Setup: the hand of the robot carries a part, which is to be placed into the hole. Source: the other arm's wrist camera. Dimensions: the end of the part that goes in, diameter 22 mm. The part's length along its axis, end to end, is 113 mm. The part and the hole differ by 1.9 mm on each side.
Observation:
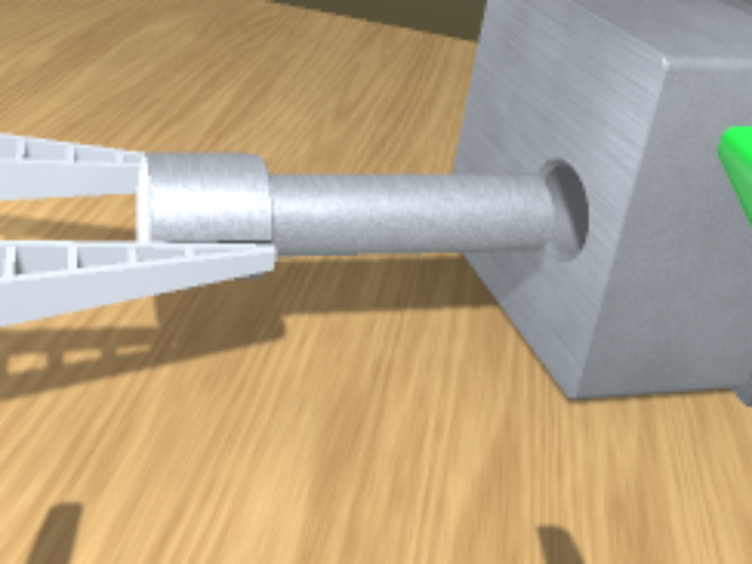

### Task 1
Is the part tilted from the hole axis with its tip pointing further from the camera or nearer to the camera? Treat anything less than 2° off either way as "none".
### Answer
none
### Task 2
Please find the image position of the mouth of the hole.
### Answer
[558, 209]
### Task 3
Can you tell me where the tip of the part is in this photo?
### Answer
[532, 211]
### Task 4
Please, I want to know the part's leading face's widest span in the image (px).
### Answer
77
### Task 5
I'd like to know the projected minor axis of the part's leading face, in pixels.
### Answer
40
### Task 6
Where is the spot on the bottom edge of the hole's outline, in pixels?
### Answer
[562, 255]
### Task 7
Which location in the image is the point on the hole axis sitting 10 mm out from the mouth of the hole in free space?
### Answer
[527, 210]
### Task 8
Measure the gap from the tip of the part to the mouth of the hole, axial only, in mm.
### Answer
7.6
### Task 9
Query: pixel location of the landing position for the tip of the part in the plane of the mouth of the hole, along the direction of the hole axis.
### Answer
[556, 211]
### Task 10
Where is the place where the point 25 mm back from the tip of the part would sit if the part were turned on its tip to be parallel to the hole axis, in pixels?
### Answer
[453, 212]
